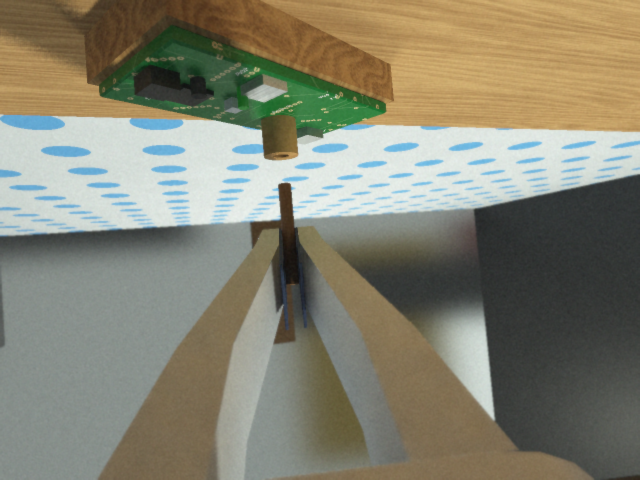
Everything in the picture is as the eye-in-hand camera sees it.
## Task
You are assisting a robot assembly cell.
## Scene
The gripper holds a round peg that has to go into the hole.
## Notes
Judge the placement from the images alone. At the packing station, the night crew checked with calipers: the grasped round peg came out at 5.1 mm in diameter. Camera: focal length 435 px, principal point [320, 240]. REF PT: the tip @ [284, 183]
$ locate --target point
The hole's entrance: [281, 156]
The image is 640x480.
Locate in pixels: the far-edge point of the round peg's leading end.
[284, 184]
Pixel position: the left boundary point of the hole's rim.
[273, 156]
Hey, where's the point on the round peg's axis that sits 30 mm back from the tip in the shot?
[290, 261]
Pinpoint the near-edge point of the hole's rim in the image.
[281, 154]
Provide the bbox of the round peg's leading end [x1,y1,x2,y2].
[277, 182, 290, 185]
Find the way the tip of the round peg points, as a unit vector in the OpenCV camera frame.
[-0.09, -1.00, 0.05]
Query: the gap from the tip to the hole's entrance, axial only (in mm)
8.7 mm
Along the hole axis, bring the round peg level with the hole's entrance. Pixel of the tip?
[282, 161]
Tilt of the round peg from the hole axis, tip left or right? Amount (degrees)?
0°
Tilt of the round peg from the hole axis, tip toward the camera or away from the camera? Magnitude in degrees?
0°
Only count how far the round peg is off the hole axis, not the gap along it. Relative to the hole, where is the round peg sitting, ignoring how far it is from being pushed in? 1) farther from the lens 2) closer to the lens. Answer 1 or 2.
1
